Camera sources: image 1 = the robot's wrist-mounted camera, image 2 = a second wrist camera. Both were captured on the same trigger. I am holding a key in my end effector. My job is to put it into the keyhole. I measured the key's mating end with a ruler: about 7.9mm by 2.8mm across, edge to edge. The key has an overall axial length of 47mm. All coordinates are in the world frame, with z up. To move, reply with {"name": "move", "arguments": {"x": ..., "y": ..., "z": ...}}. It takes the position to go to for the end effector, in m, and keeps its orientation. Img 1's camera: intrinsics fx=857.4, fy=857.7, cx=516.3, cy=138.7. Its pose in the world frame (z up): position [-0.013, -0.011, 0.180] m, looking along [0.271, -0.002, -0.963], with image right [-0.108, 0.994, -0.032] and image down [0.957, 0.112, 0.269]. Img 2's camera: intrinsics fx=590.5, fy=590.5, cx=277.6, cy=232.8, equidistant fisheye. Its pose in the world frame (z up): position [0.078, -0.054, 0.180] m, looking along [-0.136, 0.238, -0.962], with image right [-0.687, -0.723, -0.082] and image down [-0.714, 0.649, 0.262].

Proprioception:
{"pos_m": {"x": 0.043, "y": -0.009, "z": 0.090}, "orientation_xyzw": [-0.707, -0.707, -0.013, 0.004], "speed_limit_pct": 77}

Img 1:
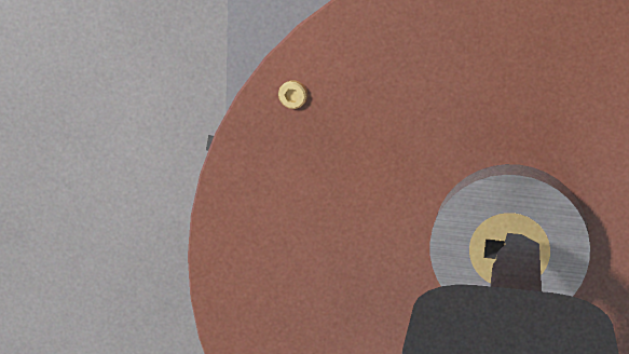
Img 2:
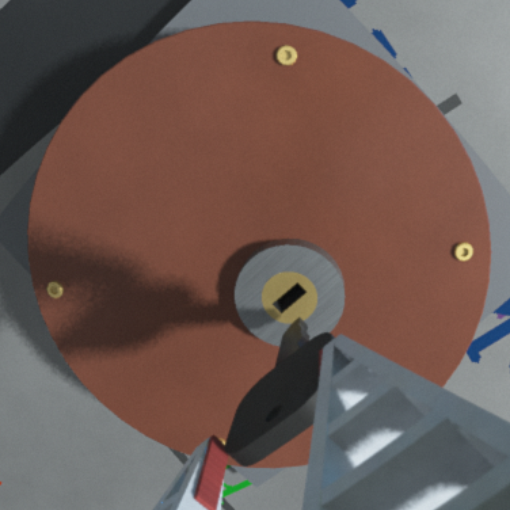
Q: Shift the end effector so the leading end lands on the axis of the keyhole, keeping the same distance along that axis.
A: {"name": "move", "arguments": {"x": 0.048, "y": -0.009, "z": 0.090}}
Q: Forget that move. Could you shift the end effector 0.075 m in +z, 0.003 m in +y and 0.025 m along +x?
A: {"name": "move", "arguments": {"x": 0.068, "y": -0.006, "z": 0.165}}
